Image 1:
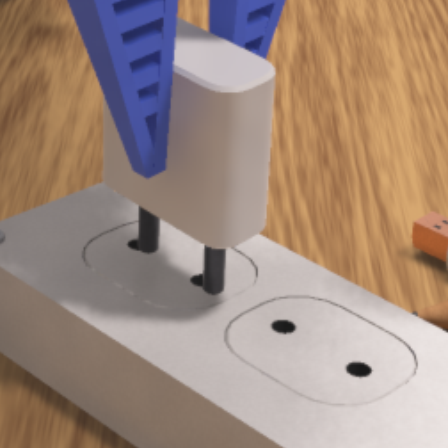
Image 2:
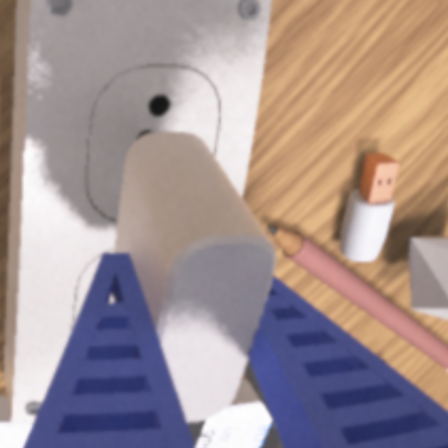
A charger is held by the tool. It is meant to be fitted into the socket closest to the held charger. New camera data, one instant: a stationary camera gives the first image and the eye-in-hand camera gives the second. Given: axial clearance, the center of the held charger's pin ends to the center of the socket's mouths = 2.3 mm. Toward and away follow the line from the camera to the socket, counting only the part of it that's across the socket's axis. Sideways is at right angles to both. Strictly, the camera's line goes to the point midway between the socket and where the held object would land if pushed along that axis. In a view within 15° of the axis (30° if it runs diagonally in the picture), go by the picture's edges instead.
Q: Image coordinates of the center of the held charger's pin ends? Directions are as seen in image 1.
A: x=180, y=269
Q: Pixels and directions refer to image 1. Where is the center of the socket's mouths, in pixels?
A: x=170, y=262
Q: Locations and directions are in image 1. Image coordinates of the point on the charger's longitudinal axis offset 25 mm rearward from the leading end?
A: x=183, y=163
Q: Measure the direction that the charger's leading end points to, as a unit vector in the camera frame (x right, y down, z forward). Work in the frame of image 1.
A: [-0.06, 0.91, 0.40]
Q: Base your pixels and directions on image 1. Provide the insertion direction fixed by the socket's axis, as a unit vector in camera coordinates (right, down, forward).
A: [-0.09, 0.95, 0.31]
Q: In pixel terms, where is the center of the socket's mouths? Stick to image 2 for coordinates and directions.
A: x=154, y=148
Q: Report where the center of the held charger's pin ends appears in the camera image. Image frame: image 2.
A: x=140, y=179
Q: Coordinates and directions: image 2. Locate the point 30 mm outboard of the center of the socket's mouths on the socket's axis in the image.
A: x=208, y=215
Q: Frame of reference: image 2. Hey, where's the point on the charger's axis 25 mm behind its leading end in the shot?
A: x=168, y=245
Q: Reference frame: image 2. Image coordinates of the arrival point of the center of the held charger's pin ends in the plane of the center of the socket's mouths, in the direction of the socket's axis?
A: x=137, y=174
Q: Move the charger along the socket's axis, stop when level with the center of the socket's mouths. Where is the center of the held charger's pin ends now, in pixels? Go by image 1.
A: x=179, y=278
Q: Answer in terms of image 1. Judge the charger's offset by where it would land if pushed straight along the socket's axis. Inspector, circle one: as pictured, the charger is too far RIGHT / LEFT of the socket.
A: Right
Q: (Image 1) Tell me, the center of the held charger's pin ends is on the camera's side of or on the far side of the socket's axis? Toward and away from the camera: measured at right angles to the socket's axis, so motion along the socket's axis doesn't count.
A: camera's side
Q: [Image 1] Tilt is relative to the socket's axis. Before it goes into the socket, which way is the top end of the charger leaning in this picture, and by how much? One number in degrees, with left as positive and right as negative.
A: 2°
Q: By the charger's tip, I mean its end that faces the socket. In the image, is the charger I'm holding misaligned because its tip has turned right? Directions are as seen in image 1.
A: Yes
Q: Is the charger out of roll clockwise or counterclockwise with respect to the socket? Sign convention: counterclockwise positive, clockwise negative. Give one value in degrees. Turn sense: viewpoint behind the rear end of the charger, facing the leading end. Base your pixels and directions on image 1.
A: 0
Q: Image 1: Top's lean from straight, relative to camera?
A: 6° toward the camera.
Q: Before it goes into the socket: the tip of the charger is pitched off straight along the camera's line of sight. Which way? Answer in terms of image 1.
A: Away from the lens
